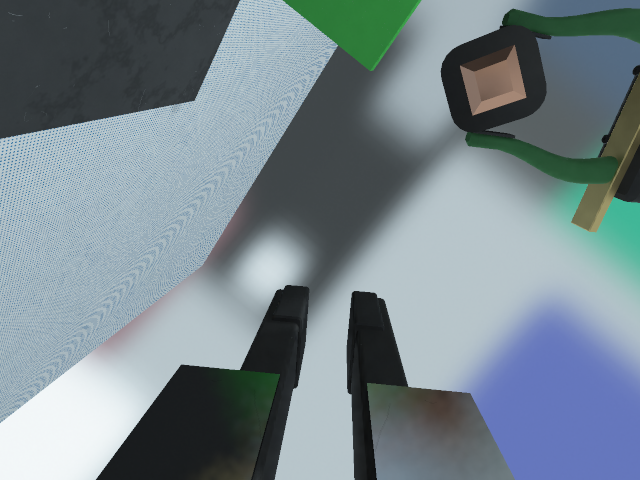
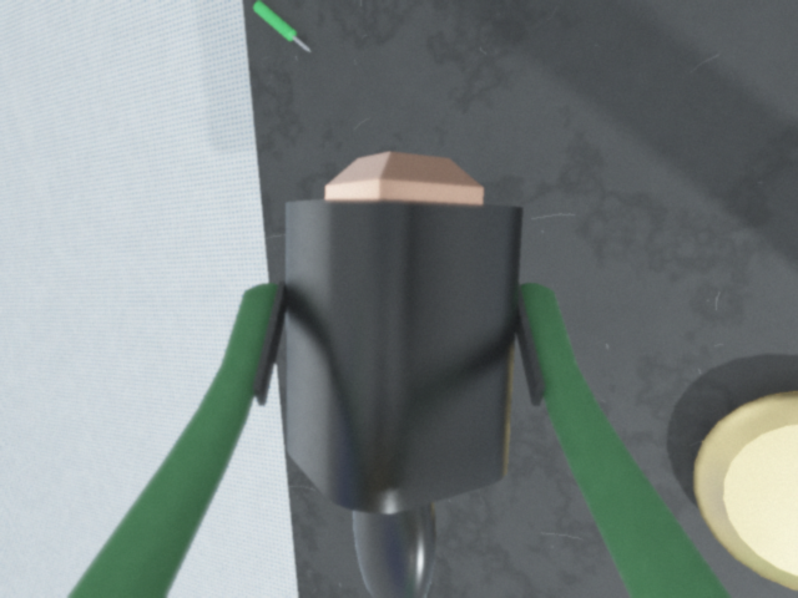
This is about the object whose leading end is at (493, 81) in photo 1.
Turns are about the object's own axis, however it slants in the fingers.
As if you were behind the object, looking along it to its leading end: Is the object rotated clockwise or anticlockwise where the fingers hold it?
clockwise
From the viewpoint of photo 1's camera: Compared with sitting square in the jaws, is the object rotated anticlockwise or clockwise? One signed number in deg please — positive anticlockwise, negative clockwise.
31
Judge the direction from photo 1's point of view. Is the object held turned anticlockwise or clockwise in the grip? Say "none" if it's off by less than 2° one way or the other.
anticlockwise
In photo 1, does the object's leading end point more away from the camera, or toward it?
toward
